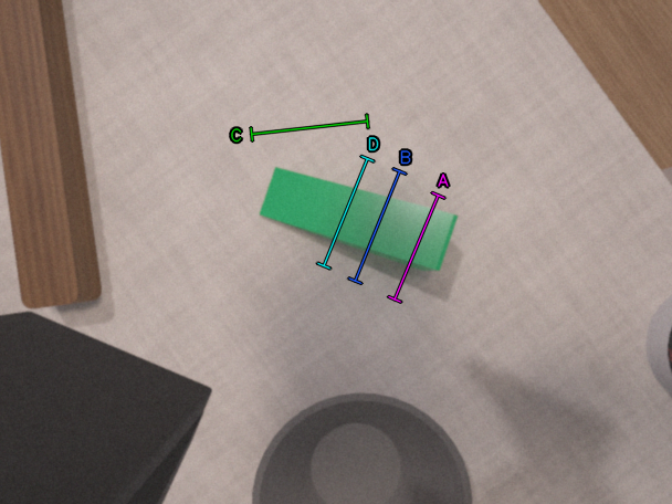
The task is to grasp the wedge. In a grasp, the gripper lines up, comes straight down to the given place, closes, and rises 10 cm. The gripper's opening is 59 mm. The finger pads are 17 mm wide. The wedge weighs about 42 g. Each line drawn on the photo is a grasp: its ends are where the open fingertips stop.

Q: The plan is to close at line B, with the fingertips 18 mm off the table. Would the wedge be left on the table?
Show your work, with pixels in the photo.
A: Open fingertips: [355, 280] and [399, 171]
Way in: clear.
The fingers overlap it by 8 mm from their tips.
Width at the pads: 27 mm
Once gripped, the pads press on it head-on.
Weight: about 42 g
Center of mass: [374, 224], 2 mm horizontally from the middle of where it's gripped
The pads can hold that.
Answer: No
